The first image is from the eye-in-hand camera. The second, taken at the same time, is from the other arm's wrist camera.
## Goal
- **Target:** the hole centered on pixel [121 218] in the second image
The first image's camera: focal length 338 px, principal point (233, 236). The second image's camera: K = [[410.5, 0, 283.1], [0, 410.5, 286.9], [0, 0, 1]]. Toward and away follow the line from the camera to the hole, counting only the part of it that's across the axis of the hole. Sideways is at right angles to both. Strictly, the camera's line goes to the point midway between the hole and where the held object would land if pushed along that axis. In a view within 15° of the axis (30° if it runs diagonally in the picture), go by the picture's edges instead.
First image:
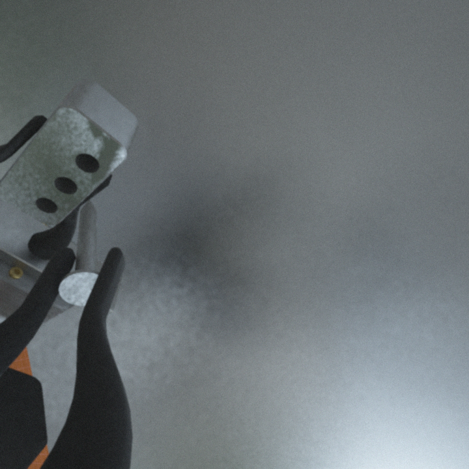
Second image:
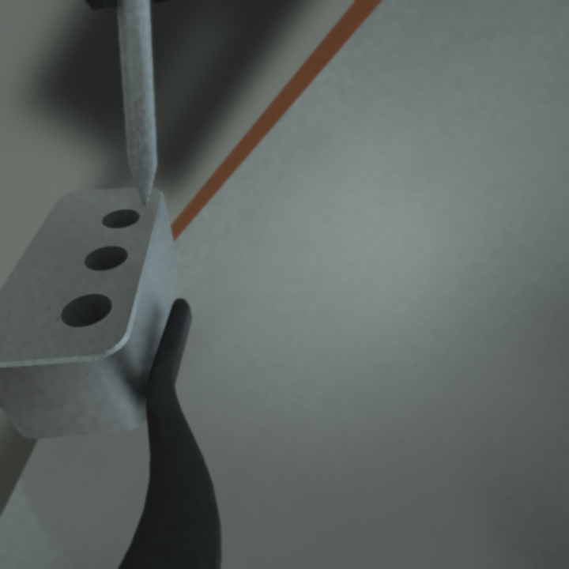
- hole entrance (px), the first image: (87, 163)
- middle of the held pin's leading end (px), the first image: (89, 201)
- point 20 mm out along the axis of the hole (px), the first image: (63, 207)
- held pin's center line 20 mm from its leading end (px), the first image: (87, 239)
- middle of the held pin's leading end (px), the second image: (145, 205)
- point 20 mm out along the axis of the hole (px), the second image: (89, 109)
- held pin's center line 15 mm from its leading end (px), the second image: (139, 109)
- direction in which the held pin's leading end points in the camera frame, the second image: [-0.06, 0.93, 0.36]
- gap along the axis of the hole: 6.1 mm
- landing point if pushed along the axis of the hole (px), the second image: (152, 235)
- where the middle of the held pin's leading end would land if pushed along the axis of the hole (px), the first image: (95, 188)
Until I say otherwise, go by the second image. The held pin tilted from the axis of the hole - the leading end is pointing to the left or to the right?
left
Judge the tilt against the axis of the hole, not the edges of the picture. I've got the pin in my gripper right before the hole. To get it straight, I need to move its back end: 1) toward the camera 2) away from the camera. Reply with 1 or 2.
1
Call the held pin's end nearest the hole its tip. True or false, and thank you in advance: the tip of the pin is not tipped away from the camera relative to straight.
True
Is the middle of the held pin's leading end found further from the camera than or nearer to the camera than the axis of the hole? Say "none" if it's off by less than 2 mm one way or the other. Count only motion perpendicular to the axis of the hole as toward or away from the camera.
nearer
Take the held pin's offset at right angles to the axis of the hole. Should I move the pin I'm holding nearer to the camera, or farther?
I should move it farther.
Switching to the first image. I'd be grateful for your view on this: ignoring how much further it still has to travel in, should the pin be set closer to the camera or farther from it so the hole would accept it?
closer
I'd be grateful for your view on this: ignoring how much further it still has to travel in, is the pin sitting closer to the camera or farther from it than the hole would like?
farther
